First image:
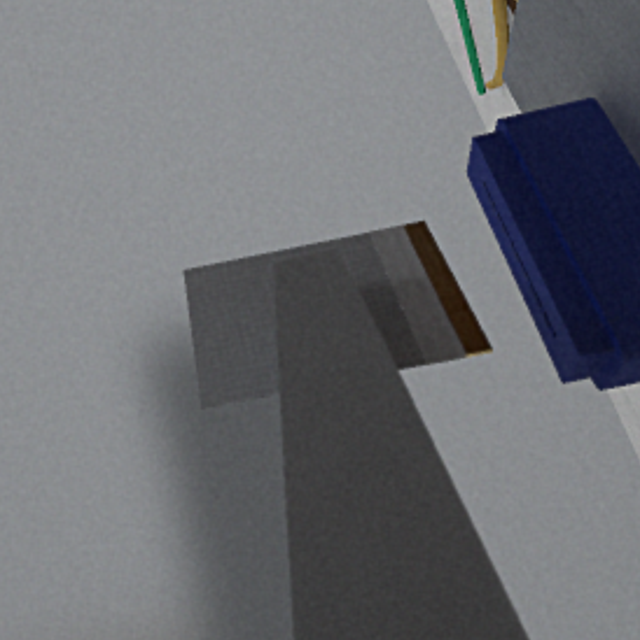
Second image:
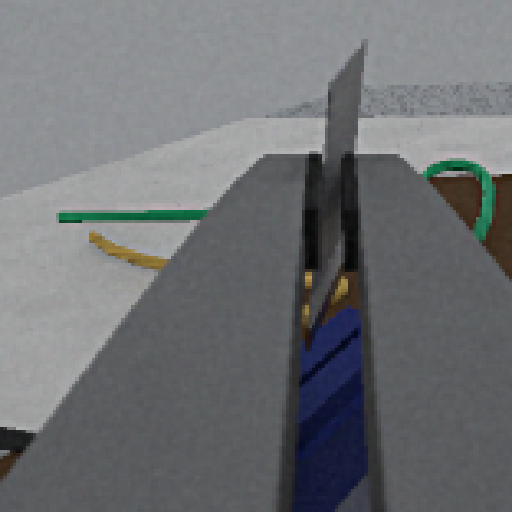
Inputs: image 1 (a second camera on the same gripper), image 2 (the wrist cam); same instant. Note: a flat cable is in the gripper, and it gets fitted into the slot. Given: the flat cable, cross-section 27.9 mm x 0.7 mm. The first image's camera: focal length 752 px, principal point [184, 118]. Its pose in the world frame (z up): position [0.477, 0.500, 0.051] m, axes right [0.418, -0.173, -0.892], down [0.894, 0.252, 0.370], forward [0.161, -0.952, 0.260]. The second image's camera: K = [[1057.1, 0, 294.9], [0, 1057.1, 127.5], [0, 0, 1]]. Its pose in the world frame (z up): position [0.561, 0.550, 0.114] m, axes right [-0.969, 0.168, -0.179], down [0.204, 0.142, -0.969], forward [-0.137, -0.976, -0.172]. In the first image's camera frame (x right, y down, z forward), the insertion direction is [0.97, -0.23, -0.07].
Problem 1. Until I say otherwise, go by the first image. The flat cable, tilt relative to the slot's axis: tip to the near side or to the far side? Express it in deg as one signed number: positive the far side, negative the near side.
3
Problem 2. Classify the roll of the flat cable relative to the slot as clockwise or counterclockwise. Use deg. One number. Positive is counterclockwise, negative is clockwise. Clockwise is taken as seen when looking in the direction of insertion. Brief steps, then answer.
Across its tip, its midline runs from [425, 223] to [491, 348]
Matched to the slot, that would run from [427, 209] to [488, 360]
So it's rolled about 17° counterclockwise
Answer: 17
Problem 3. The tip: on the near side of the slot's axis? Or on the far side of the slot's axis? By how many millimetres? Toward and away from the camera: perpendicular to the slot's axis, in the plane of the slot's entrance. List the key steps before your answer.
The first image: tip at [455, 280], slot at [515, 252]
The second image: tip at [325, 310], slot at [325, 359]
Let g be the gap along the axis, d the offset away from the first image's camera, and s the offset downward in the first image
s ≈ 2.2 mm
In the first image it looks 9.9 mm out along the axis: 0.96 g + 0.28 d = 9.9
In the second image it looks -0.3 mm across the axis (right is positive): -0.64 d - 0.77 s = -0.3
Solving: g = 10.9 mm, d = -2.2 mm
Answer: Near side, 2.2 mm
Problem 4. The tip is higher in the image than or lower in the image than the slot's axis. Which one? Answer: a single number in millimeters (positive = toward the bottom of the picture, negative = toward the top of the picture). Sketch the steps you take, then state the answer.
Tip at [455, 280], slot at [515, 252]
Gap along the axis ≈ 11.0 mm
Pushed straight in, it lands at [523, 265]
Its miss has a component of 14.4 px toward the bottom of the picture
Scale that way ≈ 6.41 px/mm
Offset = 14.4 / 6.41 = 2.2 mm
Answer: 2.2
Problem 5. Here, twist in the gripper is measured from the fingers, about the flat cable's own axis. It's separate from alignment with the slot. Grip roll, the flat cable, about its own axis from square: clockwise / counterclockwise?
Clockwise
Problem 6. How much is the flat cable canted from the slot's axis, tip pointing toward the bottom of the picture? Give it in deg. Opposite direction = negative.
1
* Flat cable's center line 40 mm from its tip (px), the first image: [213, 329]
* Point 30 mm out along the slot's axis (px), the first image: [335, 292]
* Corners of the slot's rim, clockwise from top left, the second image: [278, 395], [359, 325], [366, 327], [286, 398]
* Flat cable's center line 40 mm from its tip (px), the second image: [347, 81]
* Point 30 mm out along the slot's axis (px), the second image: [332, 197]
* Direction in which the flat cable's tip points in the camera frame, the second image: [-0.08, 0.94, 0.33]
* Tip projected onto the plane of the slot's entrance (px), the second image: [322, 368]
